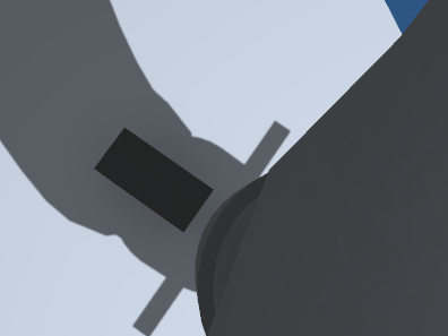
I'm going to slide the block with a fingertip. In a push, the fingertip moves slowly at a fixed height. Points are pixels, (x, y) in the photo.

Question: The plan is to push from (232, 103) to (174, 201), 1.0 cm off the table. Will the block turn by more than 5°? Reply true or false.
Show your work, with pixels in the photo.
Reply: In the photo, it goes mostly down.
The center of mass is at (156, 182).
The push's line passes right of the center of mass.
Pushing down, right of the center of mass, turns it clockwise.
Answer: true
